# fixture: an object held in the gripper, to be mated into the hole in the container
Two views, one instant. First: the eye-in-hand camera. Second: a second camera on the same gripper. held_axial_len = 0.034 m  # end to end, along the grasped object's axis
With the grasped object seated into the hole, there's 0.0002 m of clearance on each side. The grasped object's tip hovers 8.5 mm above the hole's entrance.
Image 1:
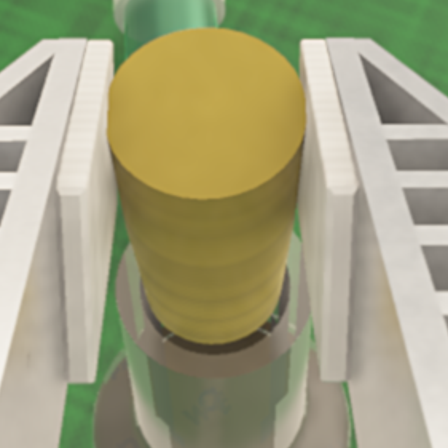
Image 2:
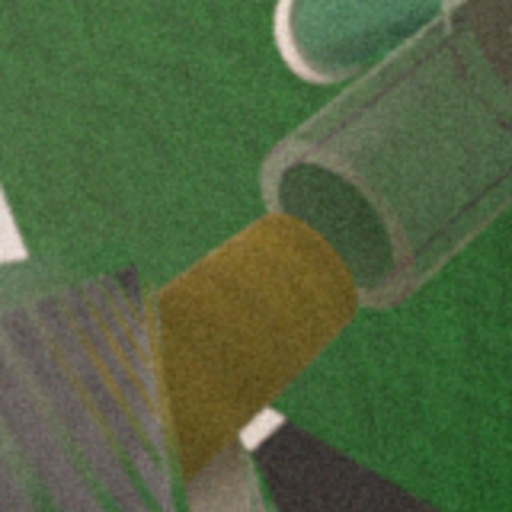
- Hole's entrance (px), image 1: [214, 284]
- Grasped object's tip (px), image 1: [213, 280]
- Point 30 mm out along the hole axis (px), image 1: [209, 151]
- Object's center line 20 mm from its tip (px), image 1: [208, 189]
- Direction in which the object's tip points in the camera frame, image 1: [0.02, 0.56, 0.83]
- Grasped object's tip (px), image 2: [304, 269]
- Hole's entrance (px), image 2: [334, 227]
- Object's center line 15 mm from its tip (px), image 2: [212, 349]
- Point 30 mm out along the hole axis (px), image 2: [153, 381]
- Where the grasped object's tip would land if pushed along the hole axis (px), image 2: [354, 227]
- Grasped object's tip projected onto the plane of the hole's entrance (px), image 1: [214, 312]
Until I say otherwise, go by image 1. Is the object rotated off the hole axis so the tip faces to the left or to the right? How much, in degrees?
0°
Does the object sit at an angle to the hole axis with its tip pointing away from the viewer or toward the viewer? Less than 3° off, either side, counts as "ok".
ok
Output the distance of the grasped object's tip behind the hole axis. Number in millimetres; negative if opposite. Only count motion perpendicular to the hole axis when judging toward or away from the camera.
-4
